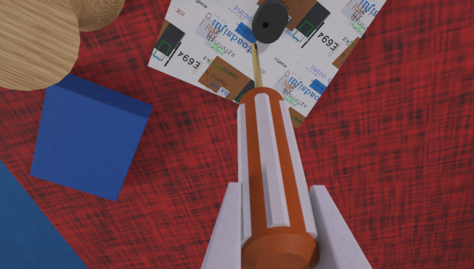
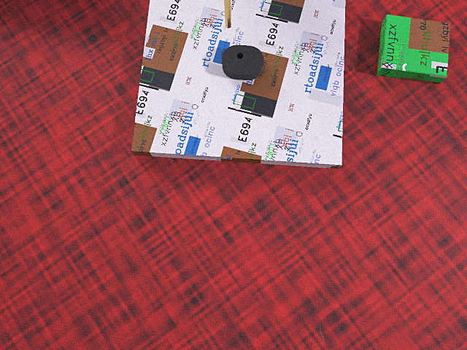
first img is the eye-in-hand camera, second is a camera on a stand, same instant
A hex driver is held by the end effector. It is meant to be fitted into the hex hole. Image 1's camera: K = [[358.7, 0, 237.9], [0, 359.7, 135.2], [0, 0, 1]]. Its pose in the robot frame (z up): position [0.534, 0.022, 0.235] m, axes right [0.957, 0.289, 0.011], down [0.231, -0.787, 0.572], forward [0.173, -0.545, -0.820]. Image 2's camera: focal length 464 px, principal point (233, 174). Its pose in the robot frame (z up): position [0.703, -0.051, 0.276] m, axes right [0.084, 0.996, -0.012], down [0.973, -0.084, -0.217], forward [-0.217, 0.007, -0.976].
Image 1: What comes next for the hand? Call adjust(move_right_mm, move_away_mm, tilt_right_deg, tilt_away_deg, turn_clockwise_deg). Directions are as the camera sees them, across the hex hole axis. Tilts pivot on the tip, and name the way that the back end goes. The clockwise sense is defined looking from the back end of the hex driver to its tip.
adjust(8.6, -2.0, 0, 0, 24)
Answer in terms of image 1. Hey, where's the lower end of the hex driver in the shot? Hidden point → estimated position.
(253, 45)
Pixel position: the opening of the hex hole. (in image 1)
(265, 25)
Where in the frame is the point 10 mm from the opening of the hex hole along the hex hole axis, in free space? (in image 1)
(266, 30)
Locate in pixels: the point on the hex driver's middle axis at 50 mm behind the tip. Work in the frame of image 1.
(259, 86)
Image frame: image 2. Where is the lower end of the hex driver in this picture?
(228, 25)
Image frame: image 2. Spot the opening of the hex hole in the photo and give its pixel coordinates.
(240, 55)
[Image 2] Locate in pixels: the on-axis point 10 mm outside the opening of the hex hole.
(240, 47)
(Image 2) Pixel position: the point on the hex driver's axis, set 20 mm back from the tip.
(227, 5)
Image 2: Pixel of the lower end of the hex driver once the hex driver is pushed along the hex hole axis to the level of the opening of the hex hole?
(229, 46)
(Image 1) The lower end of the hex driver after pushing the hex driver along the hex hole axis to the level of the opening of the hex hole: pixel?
(252, 31)
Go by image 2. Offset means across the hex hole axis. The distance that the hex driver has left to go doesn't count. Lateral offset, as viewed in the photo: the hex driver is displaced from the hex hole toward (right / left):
Left
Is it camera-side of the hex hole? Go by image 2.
No.
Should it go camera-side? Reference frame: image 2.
Yes.
